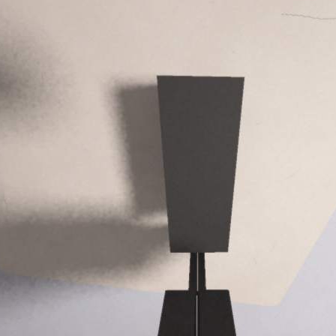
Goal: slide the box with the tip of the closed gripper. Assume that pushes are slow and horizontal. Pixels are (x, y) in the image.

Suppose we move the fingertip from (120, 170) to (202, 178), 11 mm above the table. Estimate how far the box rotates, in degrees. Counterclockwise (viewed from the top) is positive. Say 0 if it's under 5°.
24
